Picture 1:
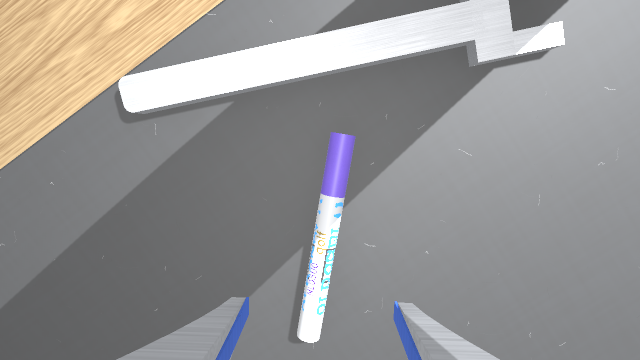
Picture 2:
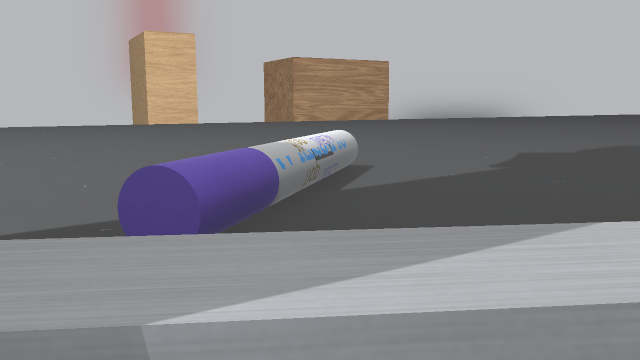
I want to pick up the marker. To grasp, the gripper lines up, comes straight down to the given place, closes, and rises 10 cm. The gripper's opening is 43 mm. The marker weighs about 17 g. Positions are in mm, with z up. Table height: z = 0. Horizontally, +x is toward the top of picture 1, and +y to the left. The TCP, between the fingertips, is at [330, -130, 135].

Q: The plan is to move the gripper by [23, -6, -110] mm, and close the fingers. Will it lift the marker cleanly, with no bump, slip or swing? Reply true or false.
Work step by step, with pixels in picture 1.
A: Open fingertips: [297, 181] and [369, 183]
Their height above the table: 26 mm
Way in: clear.
Between the pads: nothing. They close 9 mm short of it.
Answer: false

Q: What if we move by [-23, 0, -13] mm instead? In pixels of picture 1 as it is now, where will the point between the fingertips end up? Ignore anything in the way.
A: [321, 352]

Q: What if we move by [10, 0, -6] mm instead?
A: [321, 266]
